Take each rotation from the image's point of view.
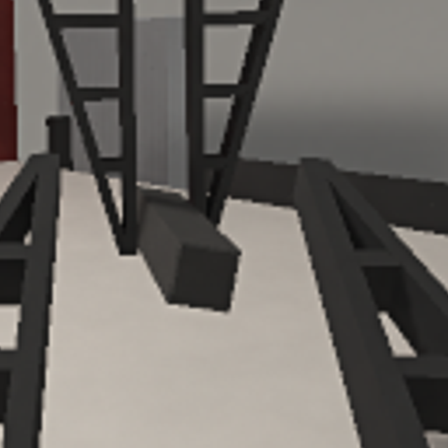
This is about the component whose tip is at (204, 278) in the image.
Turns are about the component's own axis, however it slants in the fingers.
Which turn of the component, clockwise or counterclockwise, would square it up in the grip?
Counterclockwise
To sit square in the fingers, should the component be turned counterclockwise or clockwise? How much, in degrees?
Counterclockwise, 12°
